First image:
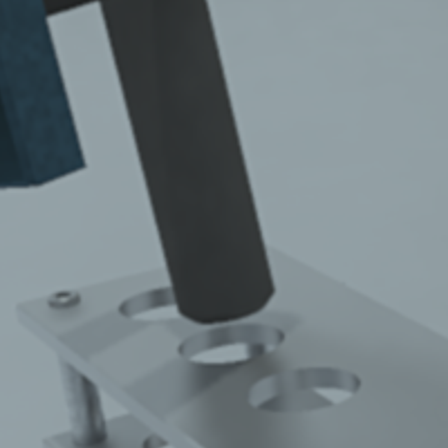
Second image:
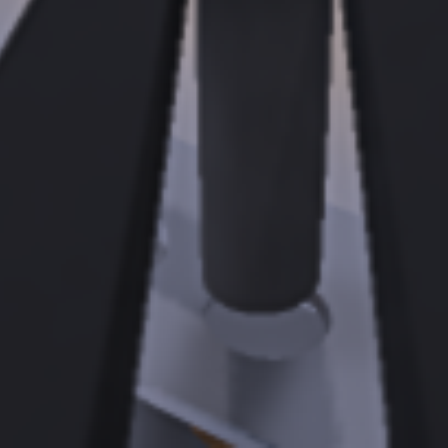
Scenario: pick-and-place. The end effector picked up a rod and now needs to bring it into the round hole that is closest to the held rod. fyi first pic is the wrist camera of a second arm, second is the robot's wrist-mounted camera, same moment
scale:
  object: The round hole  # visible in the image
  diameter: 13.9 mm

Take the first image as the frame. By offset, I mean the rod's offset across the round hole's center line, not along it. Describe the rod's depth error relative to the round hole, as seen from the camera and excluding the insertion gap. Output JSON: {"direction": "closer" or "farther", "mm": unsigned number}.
{"direction": "farther", "mm": 2.4}

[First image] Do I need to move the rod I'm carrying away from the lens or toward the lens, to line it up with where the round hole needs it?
I need to move it toward the lens.

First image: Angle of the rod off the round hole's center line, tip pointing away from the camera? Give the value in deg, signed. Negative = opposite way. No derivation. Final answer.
-4

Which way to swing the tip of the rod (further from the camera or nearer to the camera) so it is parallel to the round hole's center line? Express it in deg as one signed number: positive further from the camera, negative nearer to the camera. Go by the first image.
4
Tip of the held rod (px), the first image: [229, 311]
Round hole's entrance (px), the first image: [231, 342]
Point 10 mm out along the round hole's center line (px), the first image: [220, 271]
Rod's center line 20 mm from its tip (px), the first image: [194, 166]
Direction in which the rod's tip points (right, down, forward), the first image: [0.15, 0.93, 0.32]
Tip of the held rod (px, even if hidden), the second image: [261, 283]
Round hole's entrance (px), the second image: [268, 315]
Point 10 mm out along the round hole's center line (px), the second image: [280, 259]
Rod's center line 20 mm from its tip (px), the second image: [262, 158]
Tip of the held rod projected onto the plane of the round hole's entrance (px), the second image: [257, 301]
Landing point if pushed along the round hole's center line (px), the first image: [233, 336]

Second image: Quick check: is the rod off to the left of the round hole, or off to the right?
It's off to the left.
